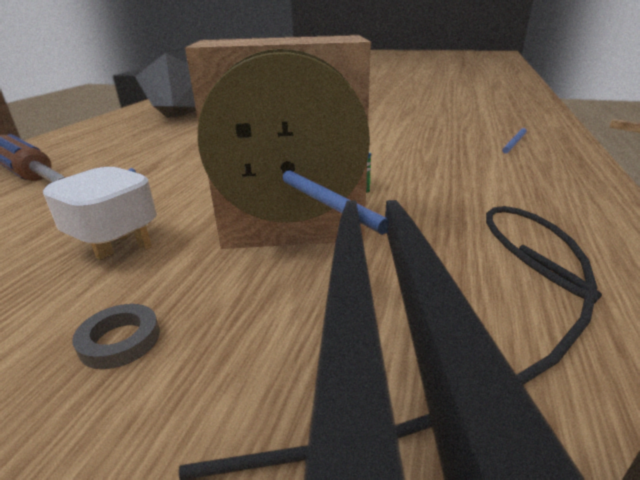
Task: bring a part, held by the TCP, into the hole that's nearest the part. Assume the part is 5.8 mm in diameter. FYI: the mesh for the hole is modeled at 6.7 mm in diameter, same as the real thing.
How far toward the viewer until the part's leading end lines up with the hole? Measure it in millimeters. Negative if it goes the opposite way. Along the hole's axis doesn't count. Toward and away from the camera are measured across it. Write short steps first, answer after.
Leading end at (288, 177), hole at (287, 168)
Gap along the axis ≈ 3.1 mm
Pushed straight in, it lands at (288, 174)
Its miss has a component of 5.8 px away from the viewer
Scale that way ≈ 2.09 px/mm
Offset = 5.8 / 2.09 = 2.8 mm
So: 2.8

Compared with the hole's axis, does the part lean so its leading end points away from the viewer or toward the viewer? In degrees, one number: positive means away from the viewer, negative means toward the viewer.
6

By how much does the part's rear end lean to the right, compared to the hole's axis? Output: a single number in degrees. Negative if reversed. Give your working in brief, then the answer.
Leading end at (288, 177)
50 mm back along its center line: (354, 211)
If it were straight, that would be at (287, 229)
The difference has a component of 67.1 px to the right
At about 2.79 px/mm, that's 67.1 / 2.79 = 24.1 mm
Its rear end leans asin(24.1 / 50) = 29° that way, so its leading end points to the left
So: 29

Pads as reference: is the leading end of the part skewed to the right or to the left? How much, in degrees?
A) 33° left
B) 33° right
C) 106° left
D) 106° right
A

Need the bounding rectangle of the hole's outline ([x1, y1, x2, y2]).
[280, 161, 295, 175]

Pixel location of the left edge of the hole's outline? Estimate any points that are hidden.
(280, 168)

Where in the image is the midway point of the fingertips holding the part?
(370, 211)

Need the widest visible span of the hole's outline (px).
15

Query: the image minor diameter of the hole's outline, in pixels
14

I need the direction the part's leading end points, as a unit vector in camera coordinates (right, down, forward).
[-0.54, -0.38, 0.75]

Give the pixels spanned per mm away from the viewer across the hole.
2.1

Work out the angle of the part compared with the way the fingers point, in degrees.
33

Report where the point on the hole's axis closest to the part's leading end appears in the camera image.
(287, 171)
